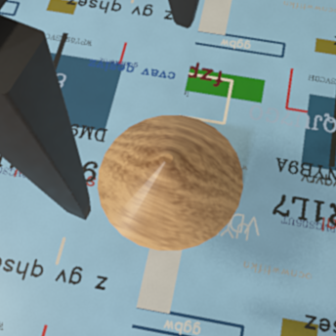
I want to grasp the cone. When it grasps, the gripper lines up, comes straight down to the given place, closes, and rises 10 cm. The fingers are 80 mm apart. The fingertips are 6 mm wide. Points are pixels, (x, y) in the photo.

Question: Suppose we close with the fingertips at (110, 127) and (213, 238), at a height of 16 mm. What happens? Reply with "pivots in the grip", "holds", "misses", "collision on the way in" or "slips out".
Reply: slips out
